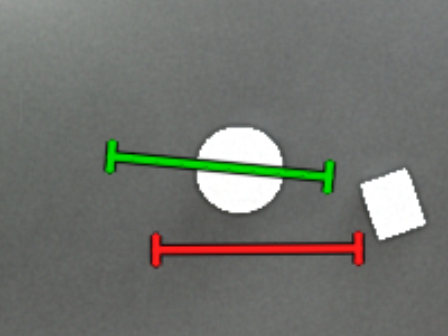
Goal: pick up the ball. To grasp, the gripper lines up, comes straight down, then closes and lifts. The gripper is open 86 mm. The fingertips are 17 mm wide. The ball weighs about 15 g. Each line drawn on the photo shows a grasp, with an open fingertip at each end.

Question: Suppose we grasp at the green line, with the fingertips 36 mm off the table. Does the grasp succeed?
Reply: No.
